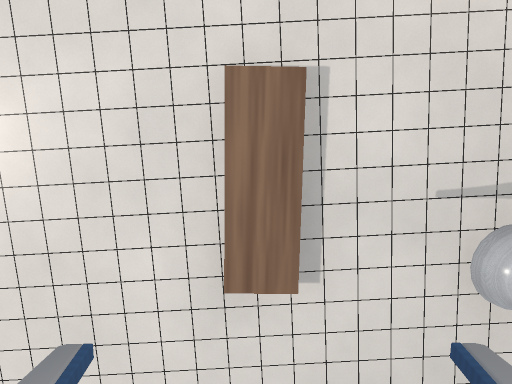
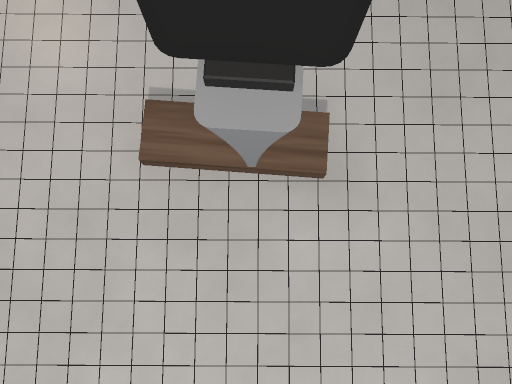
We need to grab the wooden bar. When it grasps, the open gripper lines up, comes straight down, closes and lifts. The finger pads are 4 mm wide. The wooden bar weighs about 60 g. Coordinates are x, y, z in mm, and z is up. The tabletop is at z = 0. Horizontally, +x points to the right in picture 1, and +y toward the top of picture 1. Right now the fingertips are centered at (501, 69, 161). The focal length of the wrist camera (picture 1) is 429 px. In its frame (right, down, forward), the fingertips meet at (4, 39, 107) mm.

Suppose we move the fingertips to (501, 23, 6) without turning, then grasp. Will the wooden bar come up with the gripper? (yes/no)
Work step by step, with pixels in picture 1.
Open fingertips: (189, 280) and (331, 280)
Their height above the table: 6 mm
Way in: clear.
The fingers overlap it by 11 mm from their tips.
Width at the pads: 44 mm
Once gripped, the pads press on it head-on.
Weight: about 60 g
Center of mass: (262, 183), 62 mm horizontally from the middle of where it's gripped
The pads can hold that.
Answer: yes

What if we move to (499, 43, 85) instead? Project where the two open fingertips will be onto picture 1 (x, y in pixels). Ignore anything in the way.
(156, 307) and (360, 307)

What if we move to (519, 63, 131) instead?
(185, 316) and (461, 316)

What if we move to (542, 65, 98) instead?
(255, 270) and (478, 270)

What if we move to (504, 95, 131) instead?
(132, 218) and (422, 218)

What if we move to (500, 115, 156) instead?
(83, 163) and (454, 164)
